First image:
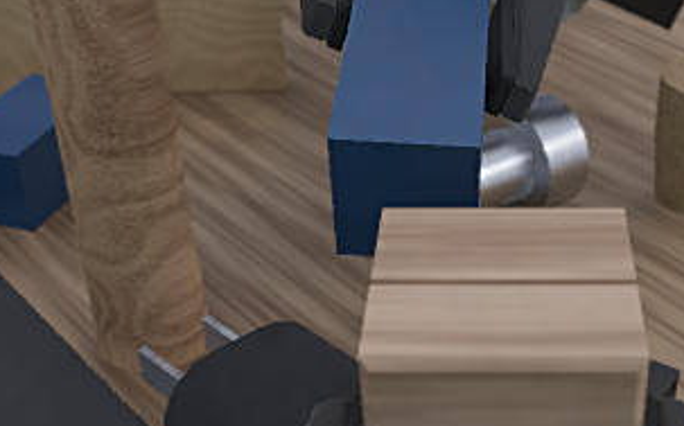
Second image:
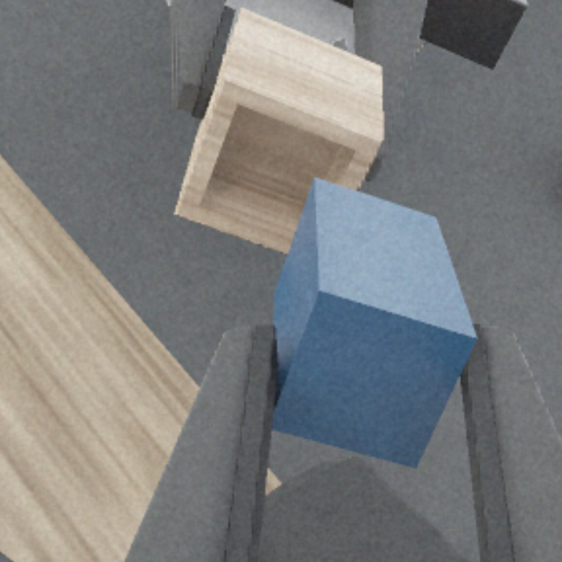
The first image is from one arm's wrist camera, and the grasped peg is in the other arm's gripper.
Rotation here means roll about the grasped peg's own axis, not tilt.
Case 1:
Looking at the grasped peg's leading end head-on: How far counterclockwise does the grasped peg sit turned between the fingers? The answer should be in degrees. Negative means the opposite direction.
20.3
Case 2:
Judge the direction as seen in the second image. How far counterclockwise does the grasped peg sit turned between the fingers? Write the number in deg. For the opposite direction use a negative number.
-20.3
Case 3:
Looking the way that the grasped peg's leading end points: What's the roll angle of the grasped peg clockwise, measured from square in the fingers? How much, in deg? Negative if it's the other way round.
20.3
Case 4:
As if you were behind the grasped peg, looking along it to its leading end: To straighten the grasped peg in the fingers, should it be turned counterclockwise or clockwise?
Counterclockwise
